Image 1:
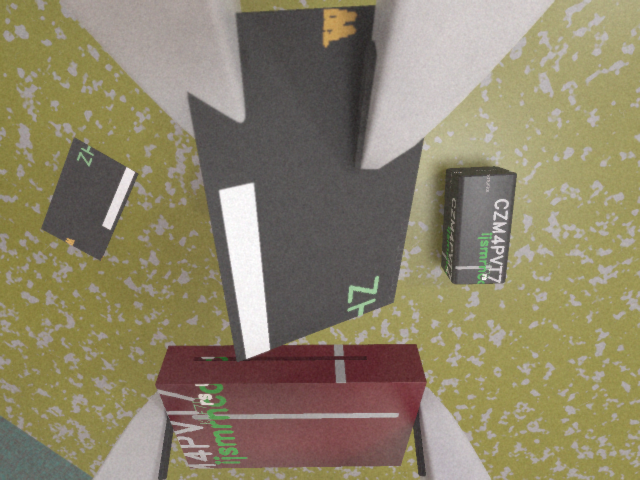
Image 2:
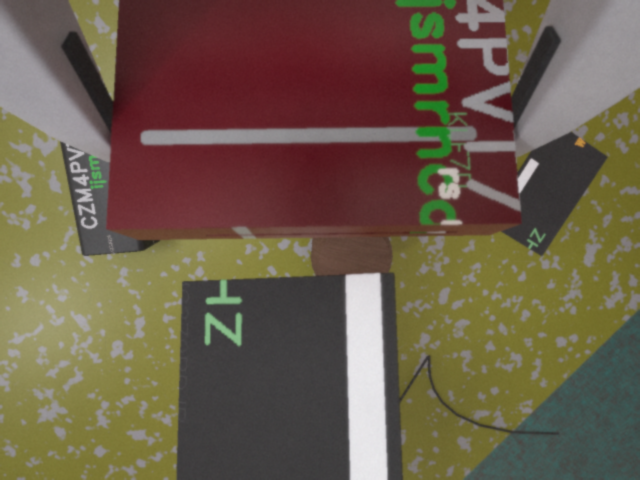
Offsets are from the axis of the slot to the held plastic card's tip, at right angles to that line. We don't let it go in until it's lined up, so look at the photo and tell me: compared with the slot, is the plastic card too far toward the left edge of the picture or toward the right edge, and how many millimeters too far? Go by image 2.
Toward the left edge, 13 mm

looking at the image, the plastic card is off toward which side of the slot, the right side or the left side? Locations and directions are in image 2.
the left side

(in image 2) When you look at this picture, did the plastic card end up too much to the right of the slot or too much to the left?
left

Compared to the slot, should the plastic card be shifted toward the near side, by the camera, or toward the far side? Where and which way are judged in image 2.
Toward the near side, 4 mm.

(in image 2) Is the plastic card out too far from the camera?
Yes
